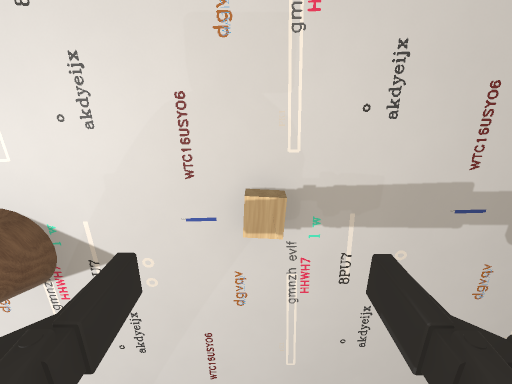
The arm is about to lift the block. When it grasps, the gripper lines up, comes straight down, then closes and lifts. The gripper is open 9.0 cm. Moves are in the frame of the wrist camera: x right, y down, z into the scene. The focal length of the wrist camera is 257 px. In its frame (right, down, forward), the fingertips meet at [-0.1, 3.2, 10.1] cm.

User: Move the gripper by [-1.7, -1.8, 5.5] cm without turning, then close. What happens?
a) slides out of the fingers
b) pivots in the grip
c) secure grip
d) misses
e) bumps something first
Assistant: c

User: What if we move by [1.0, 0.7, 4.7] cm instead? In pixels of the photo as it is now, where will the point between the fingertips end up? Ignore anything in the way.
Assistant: [272, 259]

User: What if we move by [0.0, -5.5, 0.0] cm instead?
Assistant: [254, 134]

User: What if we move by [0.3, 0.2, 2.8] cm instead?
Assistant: [260, 260]

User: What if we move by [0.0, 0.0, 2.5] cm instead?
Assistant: [254, 257]

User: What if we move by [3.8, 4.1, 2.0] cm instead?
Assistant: [336, 347]

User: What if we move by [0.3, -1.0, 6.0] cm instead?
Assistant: [259, 227]

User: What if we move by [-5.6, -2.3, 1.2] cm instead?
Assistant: [128, 212]
